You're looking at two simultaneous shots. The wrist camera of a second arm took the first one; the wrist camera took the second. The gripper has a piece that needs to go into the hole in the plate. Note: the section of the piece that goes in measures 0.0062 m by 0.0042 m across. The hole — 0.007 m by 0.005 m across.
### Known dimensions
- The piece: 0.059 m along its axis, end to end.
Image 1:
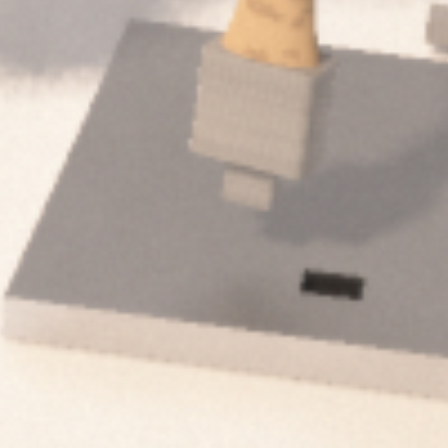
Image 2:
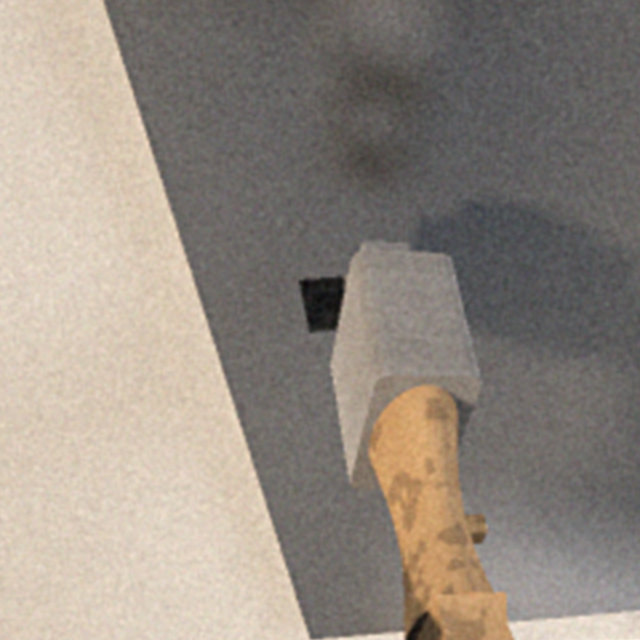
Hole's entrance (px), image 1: (332, 284)
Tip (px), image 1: (251, 199)
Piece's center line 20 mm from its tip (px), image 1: (271, 46)
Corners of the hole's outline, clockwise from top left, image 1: (306, 270), (363, 278), (359, 299), (301, 291)
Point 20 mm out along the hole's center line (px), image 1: (349, 138)
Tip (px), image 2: (379, 266)
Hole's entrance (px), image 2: (331, 304)
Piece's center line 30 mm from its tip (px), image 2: (434, 546)
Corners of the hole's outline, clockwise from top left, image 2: (301, 281), (351, 277), (359, 327), (311, 331)
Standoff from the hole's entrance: 7.0 mm
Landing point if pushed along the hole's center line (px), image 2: (375, 212)
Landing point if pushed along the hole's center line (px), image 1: (246, 249)

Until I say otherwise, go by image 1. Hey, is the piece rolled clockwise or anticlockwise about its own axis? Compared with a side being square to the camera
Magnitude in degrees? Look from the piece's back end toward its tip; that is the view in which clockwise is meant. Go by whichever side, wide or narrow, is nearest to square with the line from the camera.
Hard to tell from this view: somewhere between 34° clockwise and 6° anticlockwise. A closer look or another angle would help.

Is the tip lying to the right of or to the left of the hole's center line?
Left

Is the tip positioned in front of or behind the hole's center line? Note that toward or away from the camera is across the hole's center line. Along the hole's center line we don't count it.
Behind

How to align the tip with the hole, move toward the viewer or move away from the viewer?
Toward

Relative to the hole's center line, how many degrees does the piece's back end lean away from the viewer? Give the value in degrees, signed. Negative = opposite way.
5

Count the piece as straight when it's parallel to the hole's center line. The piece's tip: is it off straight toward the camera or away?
Toward, by 5°.

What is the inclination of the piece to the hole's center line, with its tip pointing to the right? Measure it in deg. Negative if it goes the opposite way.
-2

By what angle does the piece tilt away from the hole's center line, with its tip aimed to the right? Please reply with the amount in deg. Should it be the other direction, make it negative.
-2

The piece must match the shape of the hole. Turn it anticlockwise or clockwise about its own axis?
Anticlockwise

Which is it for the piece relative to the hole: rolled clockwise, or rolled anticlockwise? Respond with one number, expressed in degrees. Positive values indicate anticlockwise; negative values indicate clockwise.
-15
